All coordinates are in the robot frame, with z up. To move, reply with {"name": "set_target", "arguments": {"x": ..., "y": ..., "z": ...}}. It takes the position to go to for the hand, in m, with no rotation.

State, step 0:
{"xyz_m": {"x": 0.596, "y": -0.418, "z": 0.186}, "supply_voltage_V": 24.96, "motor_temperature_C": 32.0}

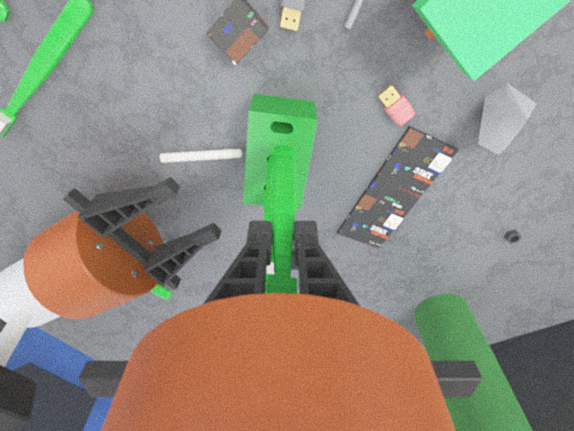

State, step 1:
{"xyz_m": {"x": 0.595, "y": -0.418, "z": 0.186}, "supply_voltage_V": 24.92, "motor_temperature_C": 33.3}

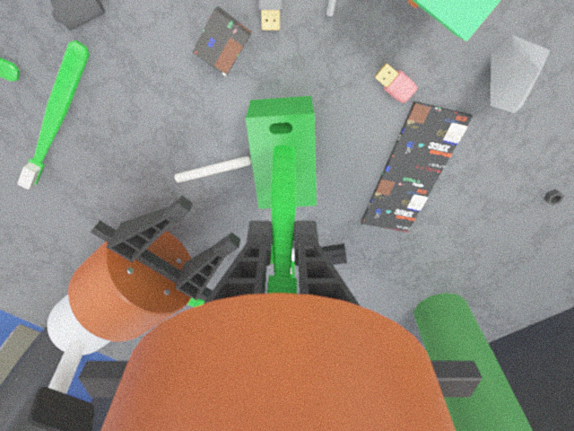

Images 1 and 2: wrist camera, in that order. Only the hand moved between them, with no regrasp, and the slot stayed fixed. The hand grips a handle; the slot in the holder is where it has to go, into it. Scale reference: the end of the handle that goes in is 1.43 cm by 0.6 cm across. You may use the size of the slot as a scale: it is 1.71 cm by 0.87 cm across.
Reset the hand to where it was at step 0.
{"name": "set_target", "arguments": {"x": 0.596, "y": -0.418, "z": 0.186}}
